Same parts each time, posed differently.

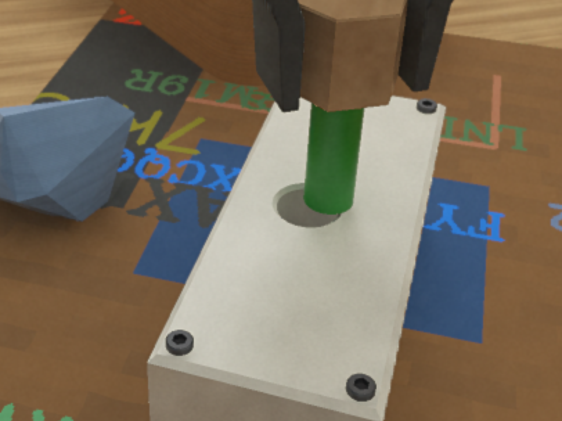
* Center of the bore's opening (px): (307, 204)
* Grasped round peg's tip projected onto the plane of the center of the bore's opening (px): (328, 200)
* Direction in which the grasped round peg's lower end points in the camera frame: [-0.01, 0.82, 0.57]

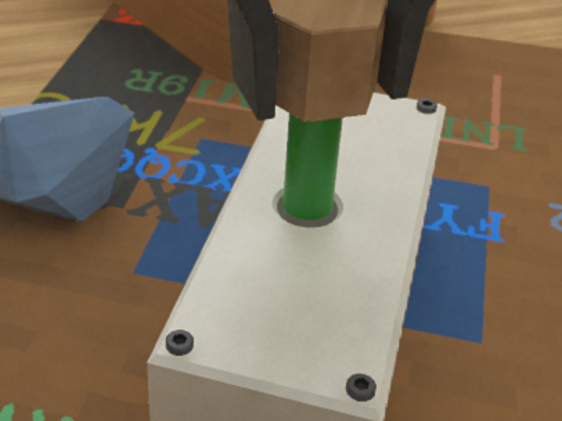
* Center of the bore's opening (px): (307, 204)
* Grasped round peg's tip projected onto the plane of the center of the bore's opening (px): (307, 204)
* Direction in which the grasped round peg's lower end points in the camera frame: [-0.01, 0.80, 0.60]

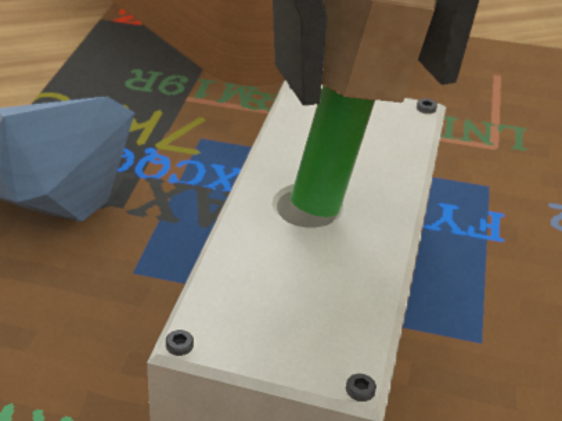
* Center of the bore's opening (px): (307, 204)
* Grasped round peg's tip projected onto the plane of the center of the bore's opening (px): (314, 215)
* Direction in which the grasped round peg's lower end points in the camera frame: [-0.21, 0.87, 0.44]

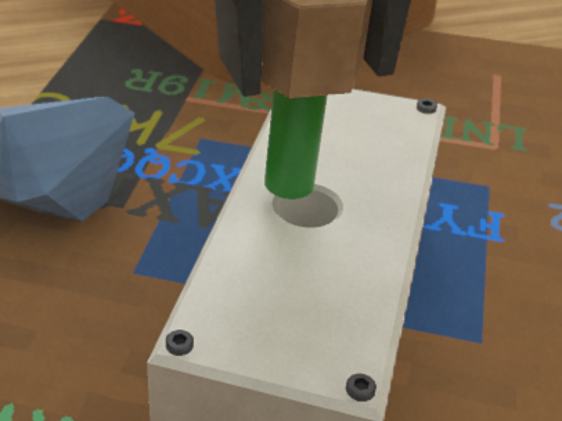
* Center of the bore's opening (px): (307, 204)
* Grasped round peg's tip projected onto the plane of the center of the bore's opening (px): (288, 197)
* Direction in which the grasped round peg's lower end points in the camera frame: [-0.05, 0.80, 0.60]

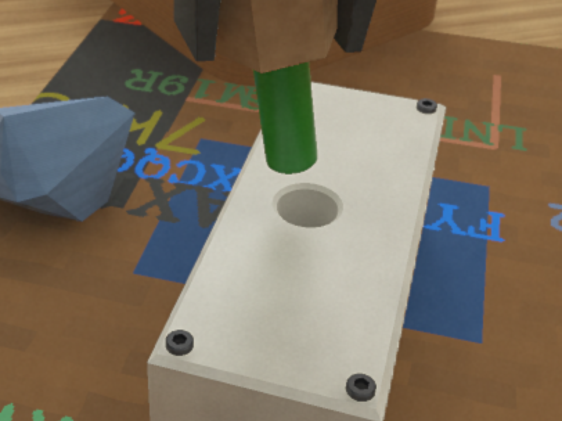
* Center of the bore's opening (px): (307, 204)
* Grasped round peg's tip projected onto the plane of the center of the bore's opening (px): (288, 204)
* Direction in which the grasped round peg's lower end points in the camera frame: [0.14, 0.77, 0.62]

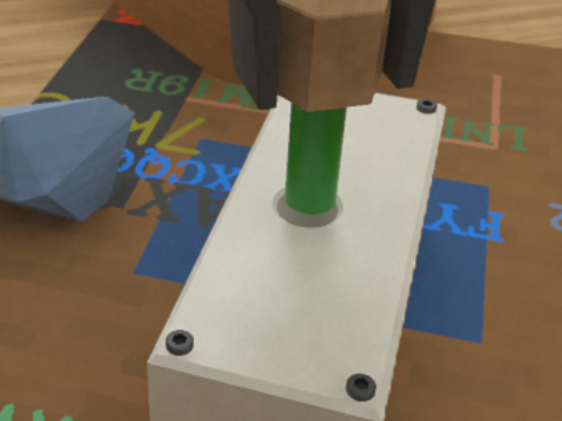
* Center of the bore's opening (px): (307, 204)
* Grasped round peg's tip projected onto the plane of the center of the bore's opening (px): (308, 216)
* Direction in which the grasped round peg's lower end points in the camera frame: [-0.01, 0.80, 0.60]

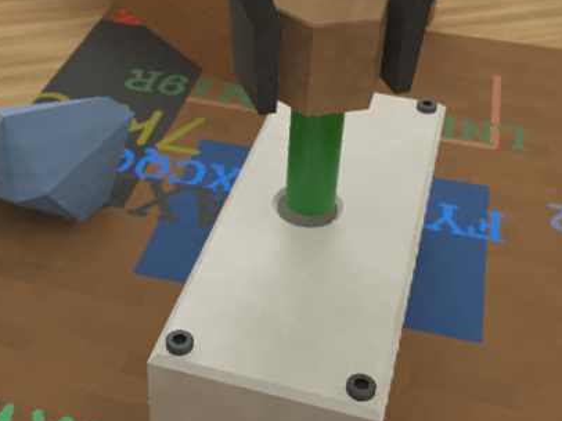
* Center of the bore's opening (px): (307, 204)
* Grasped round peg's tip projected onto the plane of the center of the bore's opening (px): (309, 206)
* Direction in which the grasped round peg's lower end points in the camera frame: [-0.01, 0.80, 0.60]

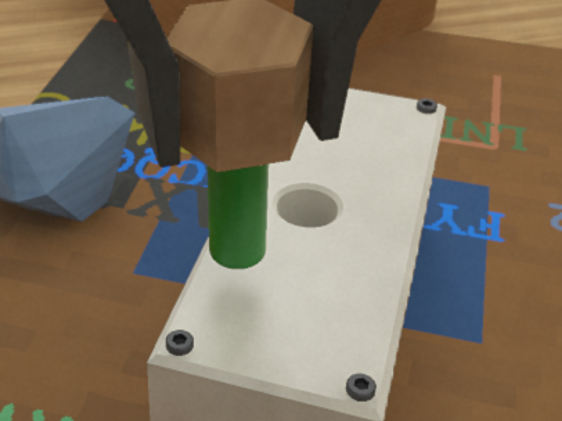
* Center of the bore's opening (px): (307, 204)
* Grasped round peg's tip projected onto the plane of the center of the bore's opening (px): (236, 277)
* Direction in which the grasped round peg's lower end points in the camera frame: [0.01, 0.77, 0.64]
